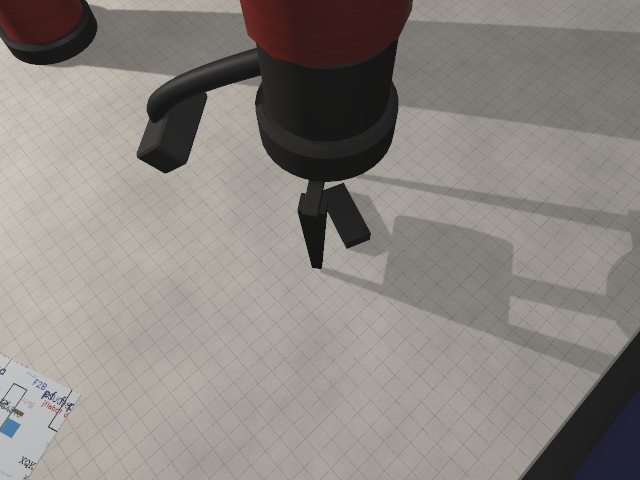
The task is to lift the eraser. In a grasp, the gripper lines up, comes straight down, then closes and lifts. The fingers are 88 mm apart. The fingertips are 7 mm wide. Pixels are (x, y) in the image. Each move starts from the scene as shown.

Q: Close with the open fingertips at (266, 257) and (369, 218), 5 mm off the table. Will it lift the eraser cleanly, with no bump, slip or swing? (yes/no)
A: yes

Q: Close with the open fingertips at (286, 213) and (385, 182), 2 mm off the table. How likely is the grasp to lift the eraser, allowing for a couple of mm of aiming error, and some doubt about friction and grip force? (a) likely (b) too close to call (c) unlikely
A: a

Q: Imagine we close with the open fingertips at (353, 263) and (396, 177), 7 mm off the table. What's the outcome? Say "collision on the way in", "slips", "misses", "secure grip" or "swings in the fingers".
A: slips

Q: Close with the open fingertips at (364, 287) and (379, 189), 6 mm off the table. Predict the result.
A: It slips out as the fingers close.

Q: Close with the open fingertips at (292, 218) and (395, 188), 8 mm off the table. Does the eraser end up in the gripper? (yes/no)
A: yes

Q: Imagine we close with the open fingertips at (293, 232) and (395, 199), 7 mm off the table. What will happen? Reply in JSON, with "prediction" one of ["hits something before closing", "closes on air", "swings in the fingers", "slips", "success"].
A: {"prediction": "success"}
